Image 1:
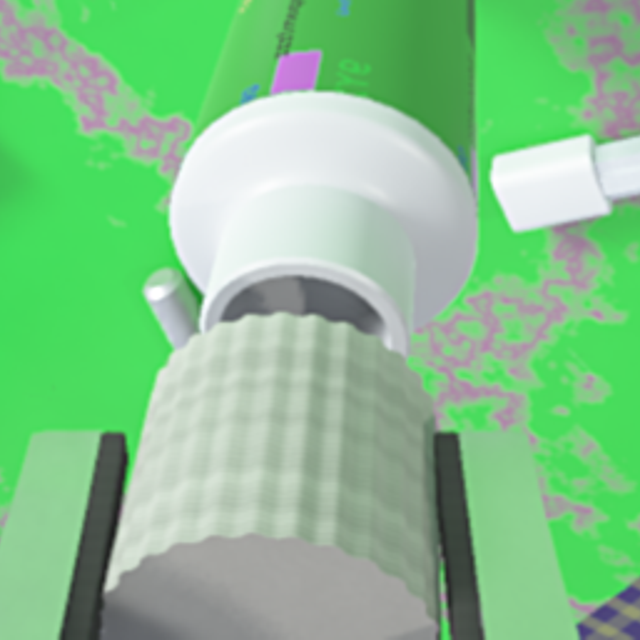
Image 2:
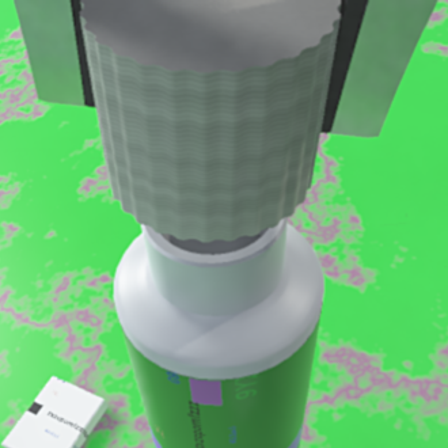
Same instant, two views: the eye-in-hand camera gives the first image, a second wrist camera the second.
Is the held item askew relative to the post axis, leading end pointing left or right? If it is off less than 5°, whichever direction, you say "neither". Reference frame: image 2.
neither

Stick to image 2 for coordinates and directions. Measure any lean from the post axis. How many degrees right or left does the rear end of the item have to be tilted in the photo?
3° left.

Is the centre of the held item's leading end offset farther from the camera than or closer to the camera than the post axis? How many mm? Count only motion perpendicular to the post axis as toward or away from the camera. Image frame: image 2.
closer, 1.2 mm

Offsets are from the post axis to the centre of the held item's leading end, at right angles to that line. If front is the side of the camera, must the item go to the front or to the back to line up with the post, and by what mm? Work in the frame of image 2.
To the back, 1.2 mm.
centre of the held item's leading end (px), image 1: [293, 417]
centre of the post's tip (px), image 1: [304, 340]
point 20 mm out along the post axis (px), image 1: [275, 515]
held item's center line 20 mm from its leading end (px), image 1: [271, 620]
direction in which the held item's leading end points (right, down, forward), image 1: [0.07, -0.50, 0.86]
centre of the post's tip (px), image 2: [213, 209]
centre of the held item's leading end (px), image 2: [210, 168]
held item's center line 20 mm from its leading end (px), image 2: [209, 19]
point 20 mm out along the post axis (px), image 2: [206, 86]
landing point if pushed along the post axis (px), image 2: [213, 215]
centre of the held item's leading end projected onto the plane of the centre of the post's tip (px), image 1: [304, 348]

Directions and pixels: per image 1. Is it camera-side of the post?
No.

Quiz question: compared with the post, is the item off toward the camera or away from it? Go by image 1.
Away from it
